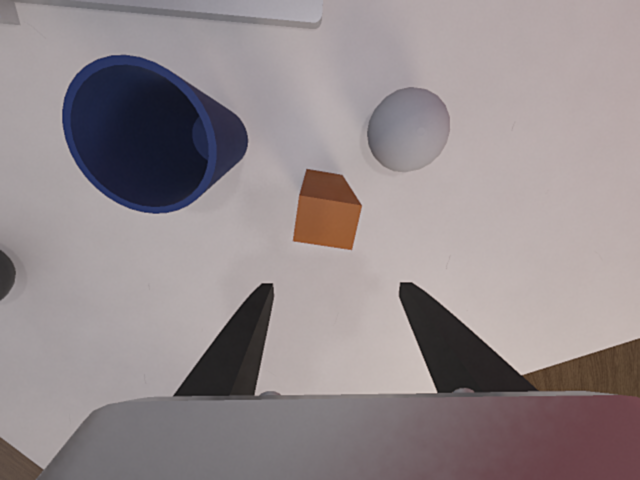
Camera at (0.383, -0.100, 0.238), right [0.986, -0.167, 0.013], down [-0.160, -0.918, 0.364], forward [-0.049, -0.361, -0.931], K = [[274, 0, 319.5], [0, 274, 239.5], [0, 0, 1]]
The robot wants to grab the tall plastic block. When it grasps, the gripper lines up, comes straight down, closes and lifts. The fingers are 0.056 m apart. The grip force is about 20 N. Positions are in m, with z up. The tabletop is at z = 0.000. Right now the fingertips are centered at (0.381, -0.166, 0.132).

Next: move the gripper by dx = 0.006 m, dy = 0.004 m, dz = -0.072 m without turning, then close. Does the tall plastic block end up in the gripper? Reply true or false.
false

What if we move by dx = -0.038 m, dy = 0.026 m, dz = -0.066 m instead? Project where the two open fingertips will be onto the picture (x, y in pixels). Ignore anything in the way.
(221, 208) and (308, 208)

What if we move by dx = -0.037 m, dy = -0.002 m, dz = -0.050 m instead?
(227, 258) and (317, 258)

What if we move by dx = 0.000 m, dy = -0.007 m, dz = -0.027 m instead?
(283, 274) and (385, 273)

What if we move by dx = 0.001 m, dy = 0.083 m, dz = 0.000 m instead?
(219, 79) and (386, 79)
